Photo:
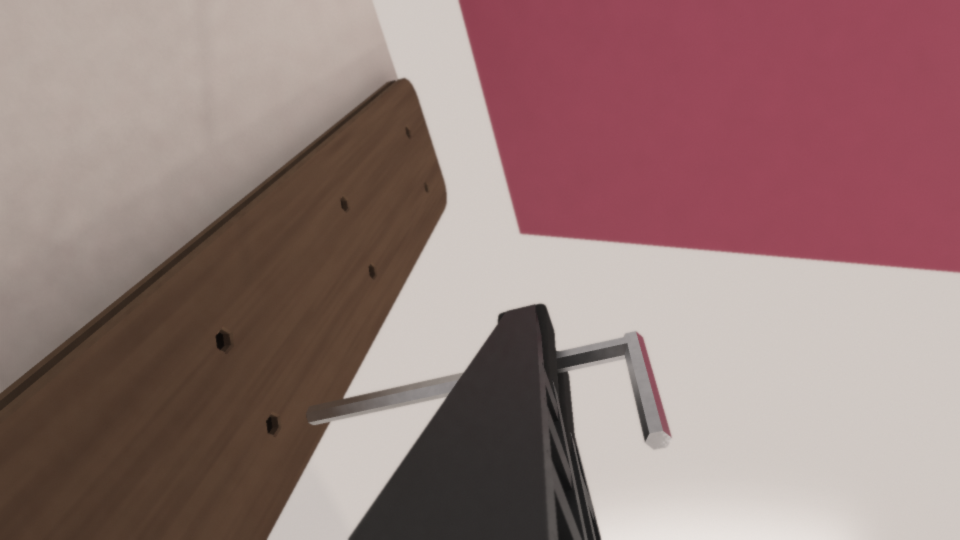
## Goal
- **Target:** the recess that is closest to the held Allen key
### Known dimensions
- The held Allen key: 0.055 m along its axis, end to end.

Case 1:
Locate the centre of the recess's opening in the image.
(274,424)

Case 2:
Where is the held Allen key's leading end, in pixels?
(310,415)

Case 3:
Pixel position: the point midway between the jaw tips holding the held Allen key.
(534,346)

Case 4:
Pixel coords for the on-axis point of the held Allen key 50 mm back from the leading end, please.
(613,350)

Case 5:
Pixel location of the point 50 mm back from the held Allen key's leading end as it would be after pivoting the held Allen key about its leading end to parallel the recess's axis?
(619,393)

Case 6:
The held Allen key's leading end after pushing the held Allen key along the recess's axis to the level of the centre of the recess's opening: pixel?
(258,419)

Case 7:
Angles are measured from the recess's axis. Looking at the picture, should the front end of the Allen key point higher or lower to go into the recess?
higher

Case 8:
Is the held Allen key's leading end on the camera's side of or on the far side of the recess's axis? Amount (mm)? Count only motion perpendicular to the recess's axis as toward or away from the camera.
Camera's side, 4.0 mm

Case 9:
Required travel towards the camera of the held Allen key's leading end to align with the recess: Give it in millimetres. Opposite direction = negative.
-4.0

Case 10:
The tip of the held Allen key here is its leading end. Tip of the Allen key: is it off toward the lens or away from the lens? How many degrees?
Toward the lens, 3°

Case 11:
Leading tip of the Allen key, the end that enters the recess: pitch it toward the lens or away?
Away
